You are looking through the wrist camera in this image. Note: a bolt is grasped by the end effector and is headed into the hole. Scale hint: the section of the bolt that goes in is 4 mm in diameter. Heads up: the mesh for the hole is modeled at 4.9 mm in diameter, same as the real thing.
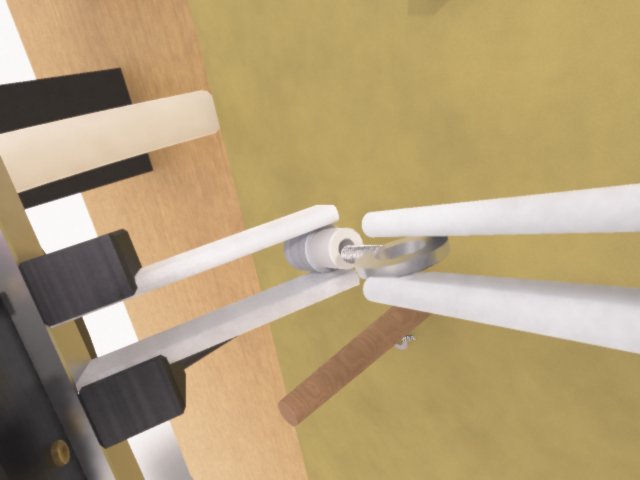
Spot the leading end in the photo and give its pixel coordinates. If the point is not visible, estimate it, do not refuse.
(347, 254)
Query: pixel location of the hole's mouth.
(347, 248)
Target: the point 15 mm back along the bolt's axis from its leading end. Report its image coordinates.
(391, 255)
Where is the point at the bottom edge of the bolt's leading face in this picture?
(347, 263)
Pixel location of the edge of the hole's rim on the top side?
(347, 238)
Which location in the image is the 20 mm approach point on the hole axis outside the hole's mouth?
(399, 249)
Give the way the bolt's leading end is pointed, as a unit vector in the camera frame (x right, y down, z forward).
[-0.50, 0.01, 0.87]
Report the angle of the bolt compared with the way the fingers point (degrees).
1°
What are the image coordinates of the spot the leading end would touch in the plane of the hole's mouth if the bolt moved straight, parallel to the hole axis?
(324, 253)
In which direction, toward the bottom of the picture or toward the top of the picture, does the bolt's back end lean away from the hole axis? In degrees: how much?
0°
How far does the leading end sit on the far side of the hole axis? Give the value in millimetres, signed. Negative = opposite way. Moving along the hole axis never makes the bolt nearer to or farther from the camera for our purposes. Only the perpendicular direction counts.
-6.4
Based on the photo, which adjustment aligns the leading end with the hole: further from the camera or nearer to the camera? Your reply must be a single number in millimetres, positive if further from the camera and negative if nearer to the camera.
6.4
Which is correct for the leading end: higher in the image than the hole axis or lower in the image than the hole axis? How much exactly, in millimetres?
lower, 1.4 mm
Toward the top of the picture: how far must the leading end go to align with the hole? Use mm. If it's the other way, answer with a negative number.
1.4
